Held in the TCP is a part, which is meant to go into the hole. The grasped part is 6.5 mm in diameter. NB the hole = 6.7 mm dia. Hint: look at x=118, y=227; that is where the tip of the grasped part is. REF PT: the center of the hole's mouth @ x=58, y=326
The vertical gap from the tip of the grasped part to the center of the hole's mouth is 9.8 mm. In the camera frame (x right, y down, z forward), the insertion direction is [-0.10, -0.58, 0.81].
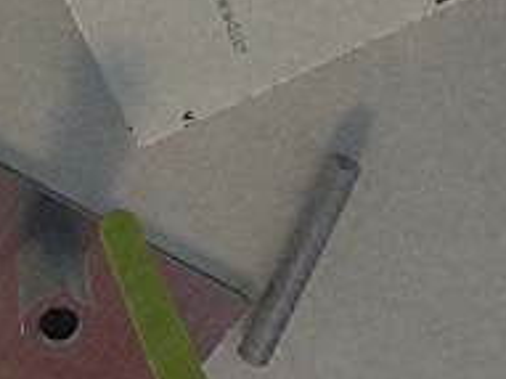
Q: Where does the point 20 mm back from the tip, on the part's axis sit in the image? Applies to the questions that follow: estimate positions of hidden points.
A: x=143, y=288
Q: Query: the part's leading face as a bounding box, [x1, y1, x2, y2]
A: [98, 209, 138, 245]
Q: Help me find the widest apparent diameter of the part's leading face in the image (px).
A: 40
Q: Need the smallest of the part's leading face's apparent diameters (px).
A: 35
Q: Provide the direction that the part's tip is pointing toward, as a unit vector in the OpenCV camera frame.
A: [-0.20, -0.58, 0.79]
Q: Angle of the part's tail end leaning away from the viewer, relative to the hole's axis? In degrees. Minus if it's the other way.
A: 1
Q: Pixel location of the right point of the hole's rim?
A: x=77, y=324
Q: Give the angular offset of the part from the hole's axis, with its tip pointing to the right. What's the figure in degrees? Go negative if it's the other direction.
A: -6
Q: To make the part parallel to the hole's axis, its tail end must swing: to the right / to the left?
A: left
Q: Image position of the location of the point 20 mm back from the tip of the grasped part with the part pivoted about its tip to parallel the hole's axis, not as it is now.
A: x=129, y=289
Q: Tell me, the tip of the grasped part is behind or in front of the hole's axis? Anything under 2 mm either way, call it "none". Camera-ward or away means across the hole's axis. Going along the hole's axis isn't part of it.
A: in front
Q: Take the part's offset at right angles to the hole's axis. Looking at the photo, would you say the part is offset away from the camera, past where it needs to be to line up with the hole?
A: No
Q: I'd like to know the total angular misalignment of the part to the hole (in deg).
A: 6
